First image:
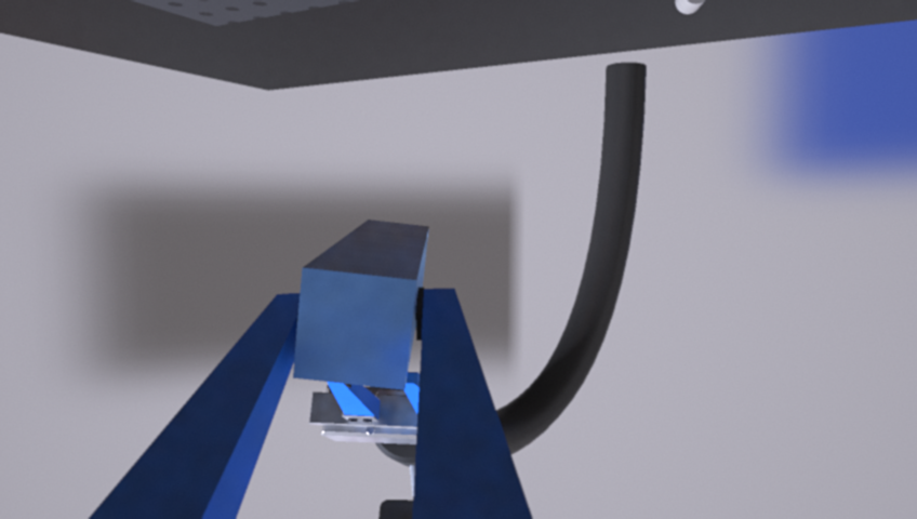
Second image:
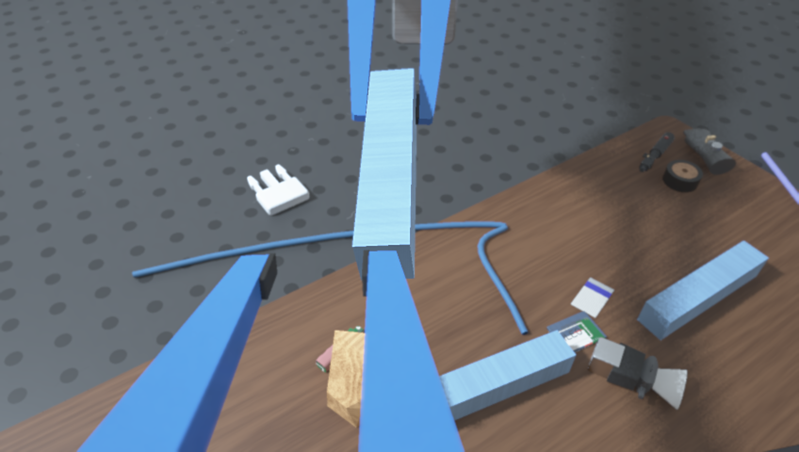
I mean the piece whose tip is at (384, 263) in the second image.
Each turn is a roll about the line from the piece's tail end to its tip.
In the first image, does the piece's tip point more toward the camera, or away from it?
away

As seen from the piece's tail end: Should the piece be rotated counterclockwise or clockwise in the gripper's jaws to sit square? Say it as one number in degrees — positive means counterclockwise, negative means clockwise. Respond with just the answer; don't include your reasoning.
8
